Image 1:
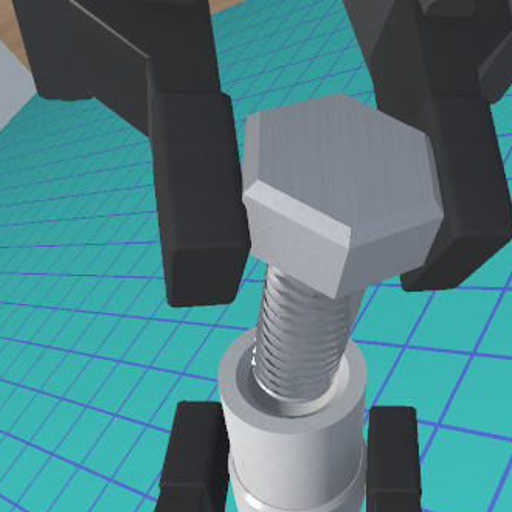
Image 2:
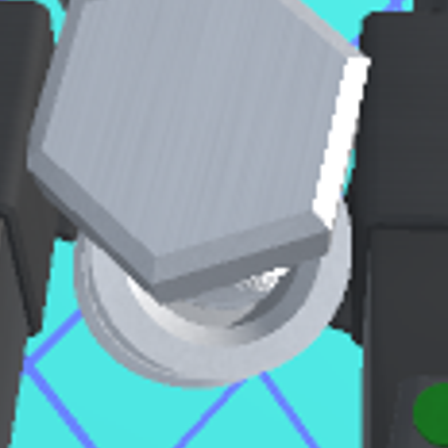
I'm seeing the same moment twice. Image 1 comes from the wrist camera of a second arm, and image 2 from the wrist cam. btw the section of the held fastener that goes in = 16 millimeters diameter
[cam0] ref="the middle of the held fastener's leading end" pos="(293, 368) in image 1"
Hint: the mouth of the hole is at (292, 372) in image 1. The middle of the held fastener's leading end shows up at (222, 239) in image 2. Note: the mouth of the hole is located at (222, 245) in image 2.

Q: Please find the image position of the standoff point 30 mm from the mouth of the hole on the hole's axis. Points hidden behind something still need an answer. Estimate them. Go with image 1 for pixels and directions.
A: (284, 249)

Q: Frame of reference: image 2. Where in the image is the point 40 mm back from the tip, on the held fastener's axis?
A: (202, 137)

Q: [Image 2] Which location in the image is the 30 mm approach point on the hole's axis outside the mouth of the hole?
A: (254, 224)

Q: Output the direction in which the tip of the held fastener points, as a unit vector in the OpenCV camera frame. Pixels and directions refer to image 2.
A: [-0.01, 0.38, 0.92]

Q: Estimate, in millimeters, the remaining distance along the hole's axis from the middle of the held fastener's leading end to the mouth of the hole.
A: 1.6 mm

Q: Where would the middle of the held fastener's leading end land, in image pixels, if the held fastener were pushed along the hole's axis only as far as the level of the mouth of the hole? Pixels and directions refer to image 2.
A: (221, 240)

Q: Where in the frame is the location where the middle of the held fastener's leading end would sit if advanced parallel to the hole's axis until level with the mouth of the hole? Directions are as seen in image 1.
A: (294, 374)

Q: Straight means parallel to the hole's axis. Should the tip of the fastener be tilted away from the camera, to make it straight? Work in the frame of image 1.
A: No

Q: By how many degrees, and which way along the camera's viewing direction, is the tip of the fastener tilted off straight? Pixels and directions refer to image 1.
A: 7° away from the camera

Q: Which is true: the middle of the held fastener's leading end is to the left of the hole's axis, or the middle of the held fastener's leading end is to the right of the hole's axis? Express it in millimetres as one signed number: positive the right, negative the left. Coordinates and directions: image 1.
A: +0.3

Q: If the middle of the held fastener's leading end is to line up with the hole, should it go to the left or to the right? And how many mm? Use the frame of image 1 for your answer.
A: Left, 0.3 mm

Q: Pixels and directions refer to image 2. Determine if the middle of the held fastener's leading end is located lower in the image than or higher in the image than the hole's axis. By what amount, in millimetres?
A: Higher, 0.6 mm
